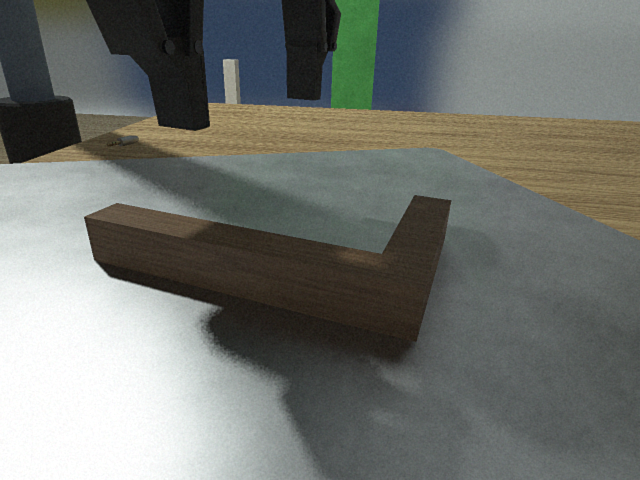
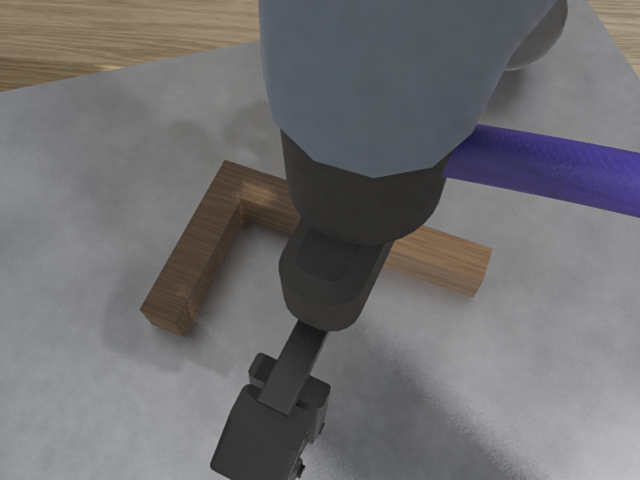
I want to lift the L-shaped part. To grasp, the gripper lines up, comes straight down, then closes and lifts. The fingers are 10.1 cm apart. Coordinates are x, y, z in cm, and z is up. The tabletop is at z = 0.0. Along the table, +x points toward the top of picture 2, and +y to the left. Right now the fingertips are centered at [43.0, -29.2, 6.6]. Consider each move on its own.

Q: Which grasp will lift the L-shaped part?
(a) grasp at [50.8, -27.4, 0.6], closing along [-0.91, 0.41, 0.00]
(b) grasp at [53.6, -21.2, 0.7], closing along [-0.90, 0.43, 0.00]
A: (a)
